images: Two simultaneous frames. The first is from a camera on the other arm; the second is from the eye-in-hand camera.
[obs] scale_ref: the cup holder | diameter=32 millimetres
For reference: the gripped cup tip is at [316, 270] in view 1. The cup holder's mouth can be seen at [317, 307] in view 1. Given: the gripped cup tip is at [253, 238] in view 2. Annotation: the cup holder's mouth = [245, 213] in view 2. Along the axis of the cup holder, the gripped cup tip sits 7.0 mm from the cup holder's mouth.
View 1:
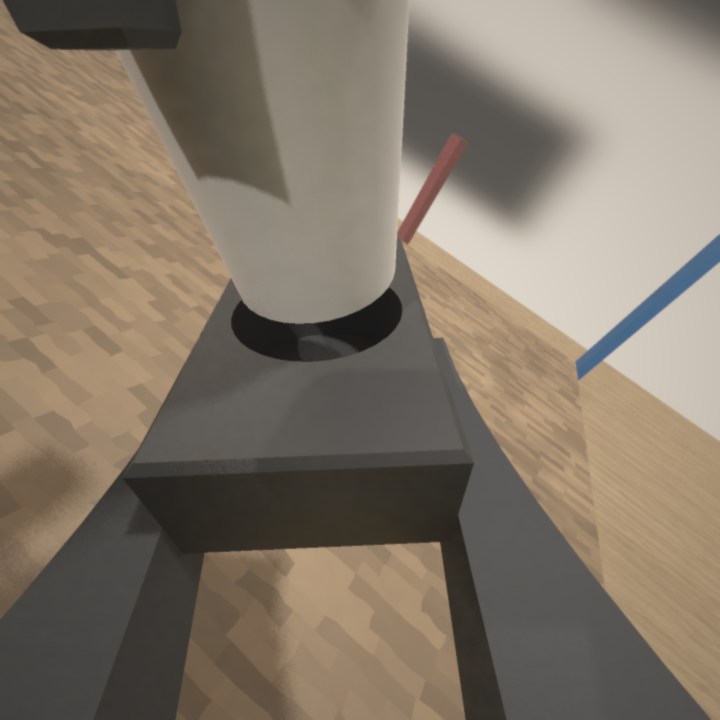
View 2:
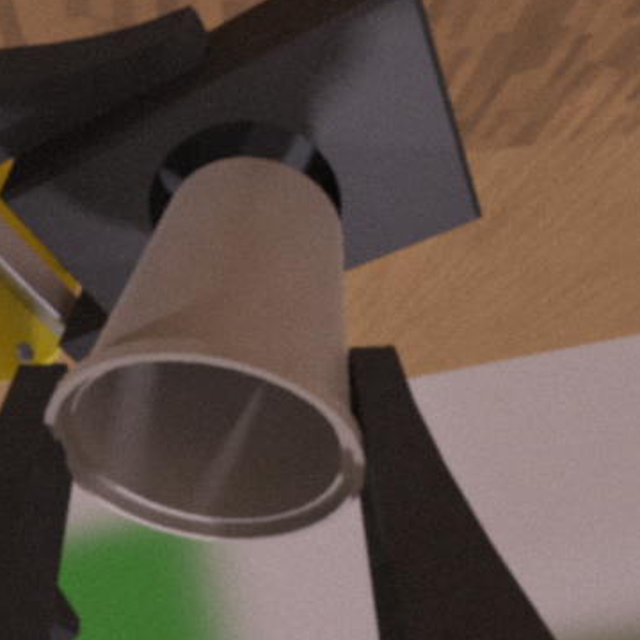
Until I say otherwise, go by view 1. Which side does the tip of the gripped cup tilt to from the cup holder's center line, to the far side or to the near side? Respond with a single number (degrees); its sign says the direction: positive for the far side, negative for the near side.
7

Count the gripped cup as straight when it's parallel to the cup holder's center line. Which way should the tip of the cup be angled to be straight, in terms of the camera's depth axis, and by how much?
Toward the camera, 7°

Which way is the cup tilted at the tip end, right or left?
Right

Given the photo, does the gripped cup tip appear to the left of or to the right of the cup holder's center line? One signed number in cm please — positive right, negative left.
0.06

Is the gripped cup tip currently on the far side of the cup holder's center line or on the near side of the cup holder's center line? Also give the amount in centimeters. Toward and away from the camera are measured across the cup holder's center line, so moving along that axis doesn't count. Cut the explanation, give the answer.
Far side, 0.09 cm

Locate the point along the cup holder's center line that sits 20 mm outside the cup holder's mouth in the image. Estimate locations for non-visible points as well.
[304, 195]

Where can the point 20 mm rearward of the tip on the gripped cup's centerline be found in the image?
[290, 146]

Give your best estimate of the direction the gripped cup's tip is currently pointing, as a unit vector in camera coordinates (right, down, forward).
[0.09, 0.67, 0.74]

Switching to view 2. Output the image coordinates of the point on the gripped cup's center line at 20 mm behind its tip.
[234, 325]

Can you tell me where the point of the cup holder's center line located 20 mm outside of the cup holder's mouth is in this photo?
[248, 292]

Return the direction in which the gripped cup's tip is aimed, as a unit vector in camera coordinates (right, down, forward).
[0.12, -0.73, 0.67]

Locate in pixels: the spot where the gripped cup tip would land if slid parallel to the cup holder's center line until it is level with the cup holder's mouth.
[252, 213]

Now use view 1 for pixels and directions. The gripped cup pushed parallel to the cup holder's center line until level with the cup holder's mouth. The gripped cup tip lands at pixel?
[320, 305]

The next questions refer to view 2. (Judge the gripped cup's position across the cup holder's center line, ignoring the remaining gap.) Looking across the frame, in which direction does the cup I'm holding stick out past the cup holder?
To the right.
